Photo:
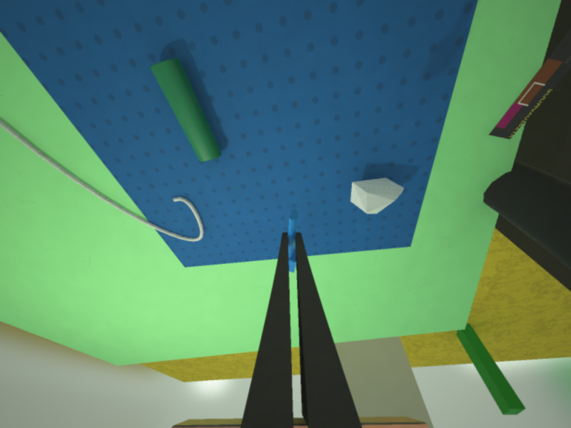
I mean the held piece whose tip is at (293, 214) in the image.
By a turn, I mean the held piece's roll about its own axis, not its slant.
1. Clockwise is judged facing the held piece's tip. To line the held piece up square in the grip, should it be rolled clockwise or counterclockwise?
Counterclockwise

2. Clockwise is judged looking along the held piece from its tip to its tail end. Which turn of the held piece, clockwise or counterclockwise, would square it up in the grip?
Counterclockwise

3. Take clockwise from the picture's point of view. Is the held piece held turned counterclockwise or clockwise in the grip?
Clockwise
